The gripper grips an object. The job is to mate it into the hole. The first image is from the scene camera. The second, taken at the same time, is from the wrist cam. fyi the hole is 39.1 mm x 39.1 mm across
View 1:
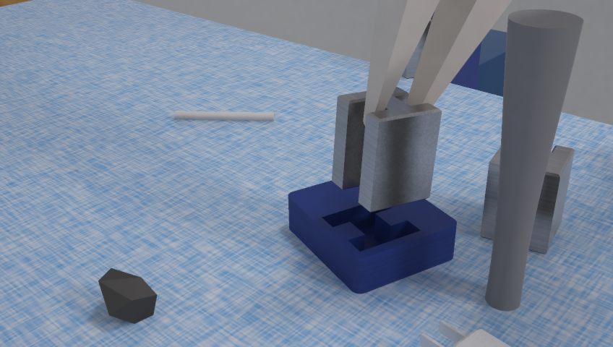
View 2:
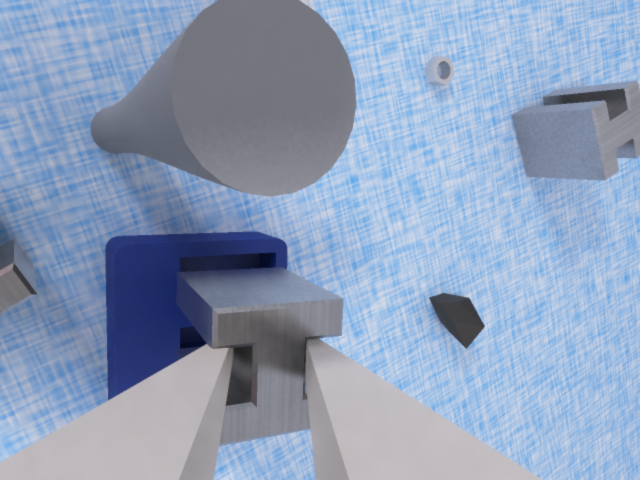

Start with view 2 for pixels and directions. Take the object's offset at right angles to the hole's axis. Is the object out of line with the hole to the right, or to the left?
left

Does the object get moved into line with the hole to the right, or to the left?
right

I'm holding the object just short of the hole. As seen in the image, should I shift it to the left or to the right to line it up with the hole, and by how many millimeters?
To the right, 6.4 mm

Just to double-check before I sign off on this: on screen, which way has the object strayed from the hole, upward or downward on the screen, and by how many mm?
Downward, 1.0 mm

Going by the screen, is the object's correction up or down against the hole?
The correction is up on the screen.

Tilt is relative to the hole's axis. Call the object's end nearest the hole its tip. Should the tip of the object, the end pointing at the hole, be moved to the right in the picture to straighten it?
No

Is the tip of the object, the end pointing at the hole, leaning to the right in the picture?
Yes
